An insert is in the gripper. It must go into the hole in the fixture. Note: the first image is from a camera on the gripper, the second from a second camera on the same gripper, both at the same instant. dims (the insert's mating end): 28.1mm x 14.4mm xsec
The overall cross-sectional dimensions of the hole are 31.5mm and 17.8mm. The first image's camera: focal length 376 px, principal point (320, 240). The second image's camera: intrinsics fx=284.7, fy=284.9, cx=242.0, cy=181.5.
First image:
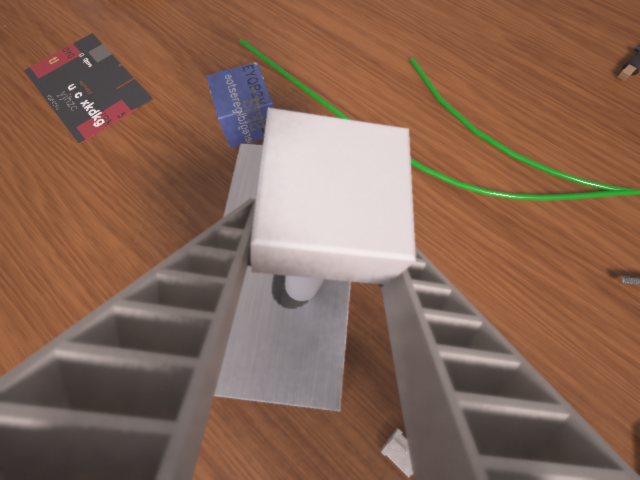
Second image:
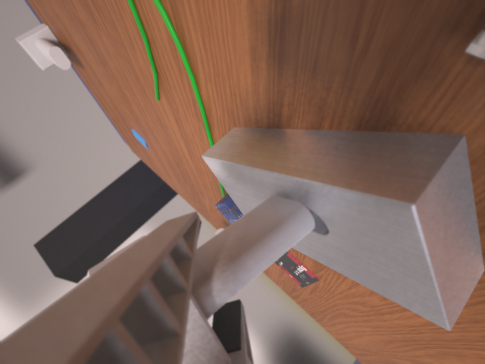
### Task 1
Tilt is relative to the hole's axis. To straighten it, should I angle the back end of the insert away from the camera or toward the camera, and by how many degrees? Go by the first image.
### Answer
Away from the camera, 5 degrees
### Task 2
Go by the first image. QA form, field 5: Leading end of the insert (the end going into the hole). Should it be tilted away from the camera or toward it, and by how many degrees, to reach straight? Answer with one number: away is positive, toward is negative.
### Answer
-5°
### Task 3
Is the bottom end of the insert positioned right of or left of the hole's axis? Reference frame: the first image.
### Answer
right
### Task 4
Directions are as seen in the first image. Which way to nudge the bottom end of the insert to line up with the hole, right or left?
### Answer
left
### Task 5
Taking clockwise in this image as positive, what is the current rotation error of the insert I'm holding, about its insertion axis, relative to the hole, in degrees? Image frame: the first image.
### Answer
-4°
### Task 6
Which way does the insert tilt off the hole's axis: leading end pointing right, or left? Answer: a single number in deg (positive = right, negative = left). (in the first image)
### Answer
-11
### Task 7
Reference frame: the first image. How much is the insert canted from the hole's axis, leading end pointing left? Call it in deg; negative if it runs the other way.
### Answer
11
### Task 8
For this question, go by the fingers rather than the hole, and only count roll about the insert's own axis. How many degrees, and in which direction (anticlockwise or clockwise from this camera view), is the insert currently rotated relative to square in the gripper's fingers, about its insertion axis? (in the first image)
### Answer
4°, anticlockwise
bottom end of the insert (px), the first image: (302, 269)
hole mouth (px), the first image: (294, 273)
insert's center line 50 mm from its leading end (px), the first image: (321, 222)
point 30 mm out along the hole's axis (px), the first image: (286, 247)
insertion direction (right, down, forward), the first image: [0.04, 0.39, 0.92]
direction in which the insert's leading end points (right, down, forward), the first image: [-0.16, 0.37, 0.92]
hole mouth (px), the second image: (298, 215)
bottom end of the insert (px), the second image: (290, 212)
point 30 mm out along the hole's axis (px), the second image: (252, 267)
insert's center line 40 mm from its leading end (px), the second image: (216, 269)
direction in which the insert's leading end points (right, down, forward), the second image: [0.77, -0.50, 0.40]
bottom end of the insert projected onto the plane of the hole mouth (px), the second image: (292, 209)
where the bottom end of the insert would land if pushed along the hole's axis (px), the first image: (303, 270)
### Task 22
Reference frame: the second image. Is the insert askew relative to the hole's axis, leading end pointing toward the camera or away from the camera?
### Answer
away
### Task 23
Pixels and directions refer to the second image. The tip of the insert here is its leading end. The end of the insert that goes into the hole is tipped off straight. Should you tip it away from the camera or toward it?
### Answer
toward
